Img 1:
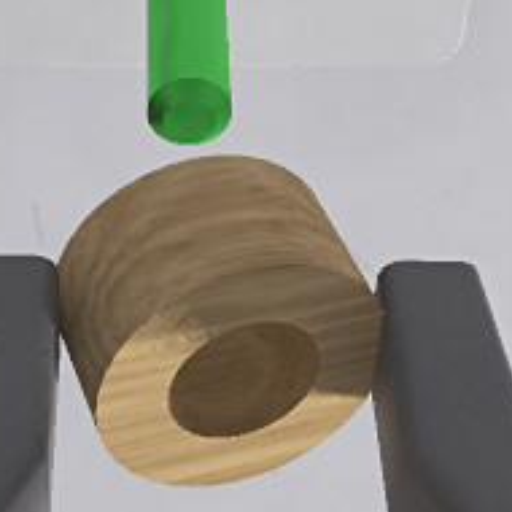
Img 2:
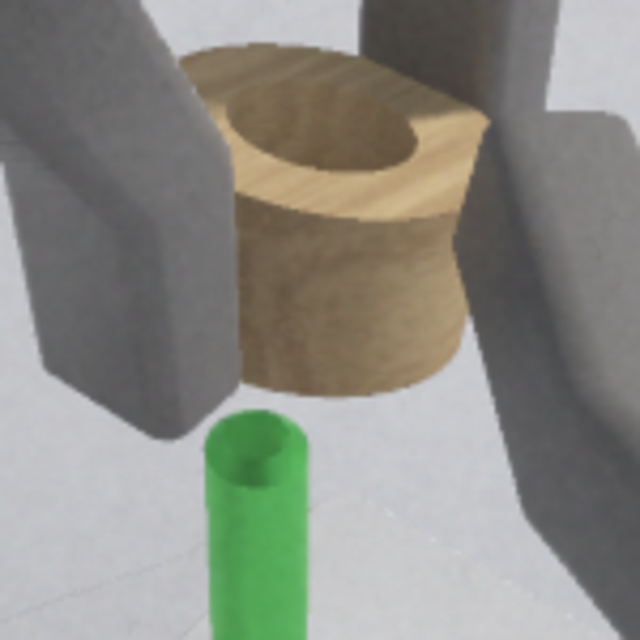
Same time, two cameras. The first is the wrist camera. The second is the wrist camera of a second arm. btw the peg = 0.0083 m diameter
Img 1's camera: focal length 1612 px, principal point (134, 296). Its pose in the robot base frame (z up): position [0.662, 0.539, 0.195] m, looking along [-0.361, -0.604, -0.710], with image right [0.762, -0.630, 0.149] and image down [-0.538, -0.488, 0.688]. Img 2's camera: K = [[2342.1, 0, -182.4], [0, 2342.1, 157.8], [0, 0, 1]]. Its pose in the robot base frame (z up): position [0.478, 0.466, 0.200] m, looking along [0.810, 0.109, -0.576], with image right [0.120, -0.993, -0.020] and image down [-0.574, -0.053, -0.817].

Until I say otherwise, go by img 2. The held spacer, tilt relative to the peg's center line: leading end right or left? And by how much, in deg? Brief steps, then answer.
Leading end at (284, 298)
10 mm back along its center line: (309, 180)
If it were straight, that would be at (284, 199)
The difference has a component of 25.8 px right
At about 14.4 px/mm, that's 25.8 / 14.4 = 1.8 mm
Its rear end leans asin(1.8 / 10) = 10° that way, so its leading end points left
So: left, 10°
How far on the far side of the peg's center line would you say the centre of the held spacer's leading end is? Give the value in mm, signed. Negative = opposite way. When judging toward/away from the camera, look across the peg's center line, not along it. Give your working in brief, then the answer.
Img 2: leading end at (284, 298), peg at (256, 434)
Img 1: leading end at (190, 268), peg at (189, 122)
Let g be the gap along the axis, d the offset away from img 2's camera, and s the offset to the right in img 2
s ≈ 2.2 mm
In img 2 it looks 9.9 mm out along the axis: 0.66 g + 0.75 d - 0.01 s = 9.9
In img 1 it looks 12.9 mm out along the axis: 0.62 g - 0.46 d + 0.64 s = 12.9
Solving: g = 17.2 mm, d = -1.9 mm
So: -1.9
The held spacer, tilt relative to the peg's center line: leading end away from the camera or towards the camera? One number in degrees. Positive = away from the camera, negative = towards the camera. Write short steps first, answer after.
If it were straight, the held spacer would be seen about 44° from end-on
It's seen about 59° from end-on
Its rear end leans 59 - 44 = 15° away from the camera, so its leading end points towards the camera
So: -15
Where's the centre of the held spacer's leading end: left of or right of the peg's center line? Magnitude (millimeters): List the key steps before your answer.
Leading end at (284, 298), peg at (256, 434)
Gap along the axis ≈ 17.2 mm
Pushed straight on, it lands at (285, 453)
Its miss has a component of 28.8 px right
Scale that way ≈ 12.97 px/mm
Offset = 28.8 / 12.97 = 2.2 mm
So: right, 2.2 mm
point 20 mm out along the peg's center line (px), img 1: (192, 265)
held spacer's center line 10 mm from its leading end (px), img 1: (227, 344)
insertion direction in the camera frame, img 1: [0.01, -0.70, 0.72]
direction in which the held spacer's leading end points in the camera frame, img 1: [-0.29, -0.66, 0.69]
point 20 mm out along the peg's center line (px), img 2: (253, 253)
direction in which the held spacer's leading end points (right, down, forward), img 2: [-0.08, 0.87, 0.49]
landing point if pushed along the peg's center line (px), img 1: (187, 146)
